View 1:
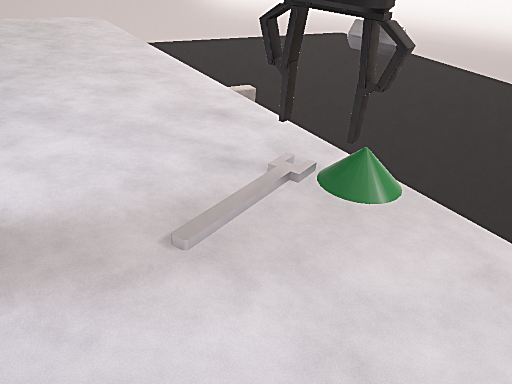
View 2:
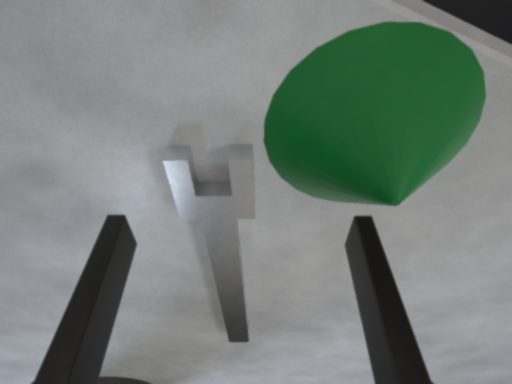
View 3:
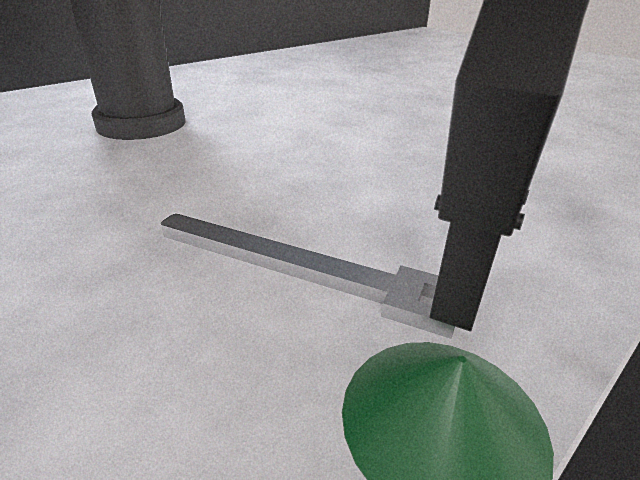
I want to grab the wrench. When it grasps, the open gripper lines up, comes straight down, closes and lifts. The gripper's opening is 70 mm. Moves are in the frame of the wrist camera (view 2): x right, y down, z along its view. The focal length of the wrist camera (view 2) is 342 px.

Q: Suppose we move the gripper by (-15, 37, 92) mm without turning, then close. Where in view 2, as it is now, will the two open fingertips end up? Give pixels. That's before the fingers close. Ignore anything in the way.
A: (163, 275) and (281, 275)

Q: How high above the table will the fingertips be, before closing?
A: 6 mm

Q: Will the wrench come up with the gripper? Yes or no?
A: Yes
